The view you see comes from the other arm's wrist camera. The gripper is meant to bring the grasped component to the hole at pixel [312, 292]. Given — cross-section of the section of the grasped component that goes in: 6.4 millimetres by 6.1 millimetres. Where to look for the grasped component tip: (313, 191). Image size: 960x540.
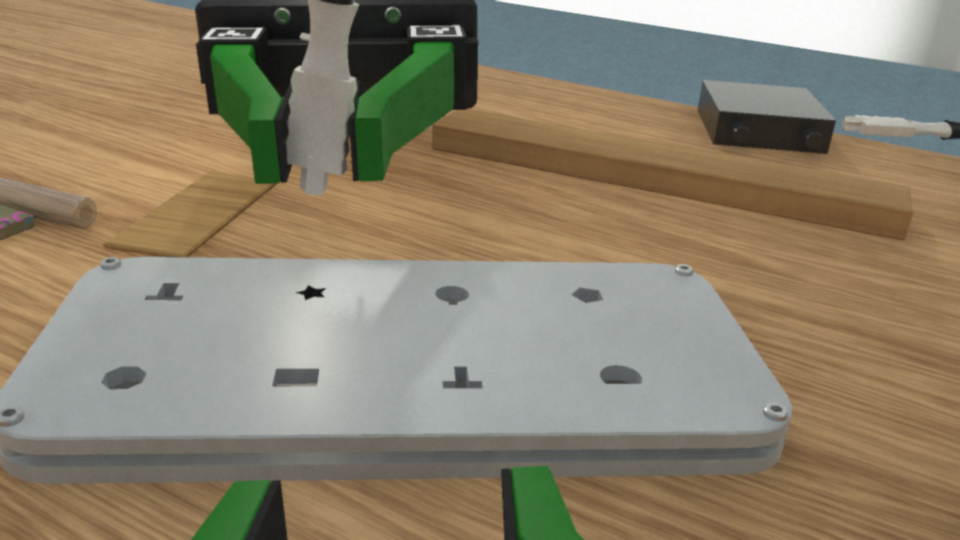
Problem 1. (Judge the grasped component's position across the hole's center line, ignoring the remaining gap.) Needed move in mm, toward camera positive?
13.3 mm
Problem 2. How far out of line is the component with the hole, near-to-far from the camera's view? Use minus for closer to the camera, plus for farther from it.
+13.3 mm
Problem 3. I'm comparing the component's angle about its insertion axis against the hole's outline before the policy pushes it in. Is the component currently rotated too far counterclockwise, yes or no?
No.
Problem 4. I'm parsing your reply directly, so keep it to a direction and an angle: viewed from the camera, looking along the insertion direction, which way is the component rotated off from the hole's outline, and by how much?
clockwise 12°
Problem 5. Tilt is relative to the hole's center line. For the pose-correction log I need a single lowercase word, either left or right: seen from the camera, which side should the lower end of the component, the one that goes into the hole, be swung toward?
right
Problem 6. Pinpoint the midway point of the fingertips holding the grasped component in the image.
(317, 151)
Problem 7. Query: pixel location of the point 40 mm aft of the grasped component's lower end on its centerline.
(330, 21)
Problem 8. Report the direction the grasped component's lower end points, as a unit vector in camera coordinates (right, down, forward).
[-0.18, 0.88, 0.45]
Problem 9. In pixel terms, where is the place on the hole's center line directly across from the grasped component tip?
(309, 213)
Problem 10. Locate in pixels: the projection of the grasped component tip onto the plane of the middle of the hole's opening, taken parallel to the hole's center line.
(315, 266)
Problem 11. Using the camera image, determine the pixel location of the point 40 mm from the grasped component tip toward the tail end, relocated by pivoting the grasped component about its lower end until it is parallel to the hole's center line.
(307, 18)
